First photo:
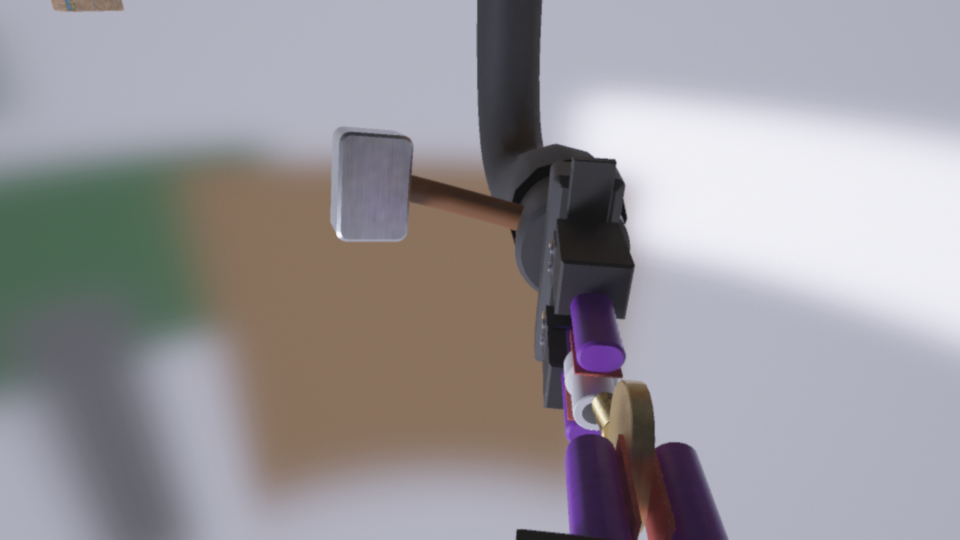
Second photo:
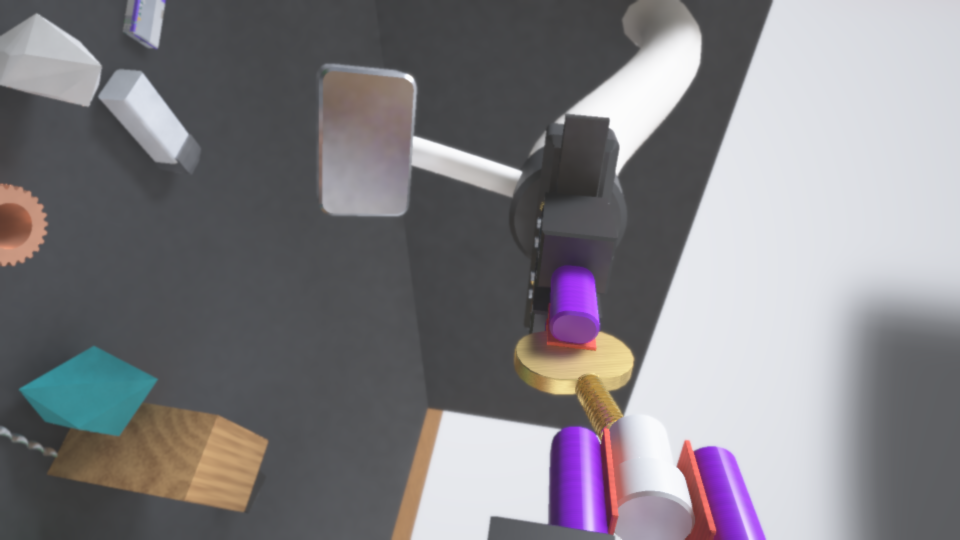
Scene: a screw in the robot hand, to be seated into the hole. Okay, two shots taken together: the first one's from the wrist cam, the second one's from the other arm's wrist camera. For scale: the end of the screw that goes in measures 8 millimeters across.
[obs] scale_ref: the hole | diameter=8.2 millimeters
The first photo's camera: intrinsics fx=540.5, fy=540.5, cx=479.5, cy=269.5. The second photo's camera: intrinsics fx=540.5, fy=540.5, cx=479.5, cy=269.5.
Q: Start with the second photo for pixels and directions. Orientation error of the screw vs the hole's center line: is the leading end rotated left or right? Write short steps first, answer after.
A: Leading end at (615, 434)
30 mm back along its center line: (573, 359)
If it were straight, that would be at (606, 360)
The difference has a component of 31.9 px left
At about 3.53 px/mm, that's 31.9 / 3.53 = 9.0 mm
Its rear end leans asin(9.0 / 30) = 17° that way, so its leading end points right
Final answer: Right
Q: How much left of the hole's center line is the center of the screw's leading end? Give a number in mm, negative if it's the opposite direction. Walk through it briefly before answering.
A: Leading end at (615, 434), hole at (636, 435)
Gap along the axis ≈ 1.3 mm
Pushed straight in, it lands at (615, 438)
Its miss has a component of 21.3 px left
Scale that way ≈ 4.36 px/mm
Offset = 21.3 / 4.36 = 4.9 mm
Final answer: 4.9
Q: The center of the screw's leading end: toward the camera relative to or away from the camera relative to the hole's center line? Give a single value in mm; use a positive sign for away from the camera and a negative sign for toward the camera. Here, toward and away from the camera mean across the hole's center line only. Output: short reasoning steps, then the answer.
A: The second photo: leading end at (615, 434), hole at (636, 435)
The first photo: leading end at (605, 404), hole at (596, 413)
Let g be the gap along the axis, d the offset away from the second photo's camera, and s the offset to the right in the second photo
s ≈ -4.9 mm
In the second photo it looks 0.7 mm out along the axis: 0.69 g - 0.73 d - 0.02 s = 0.7
In the first photo it looks -2.2 mm out along the axis: 0.65 g + 0.39 d + 0.65 s = -2.2
Solving: g = 1.3 mm, d = 0.4 mm
Final answer: 0.4
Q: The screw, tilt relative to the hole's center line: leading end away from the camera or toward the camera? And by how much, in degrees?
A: 5 deg away
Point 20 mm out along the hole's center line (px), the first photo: (604, 465)
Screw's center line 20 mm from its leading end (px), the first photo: (618, 435)
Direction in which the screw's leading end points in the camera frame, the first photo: [0.06, -0.14, 0.99]
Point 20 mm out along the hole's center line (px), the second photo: (627, 381)
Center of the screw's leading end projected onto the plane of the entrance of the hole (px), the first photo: (604, 401)
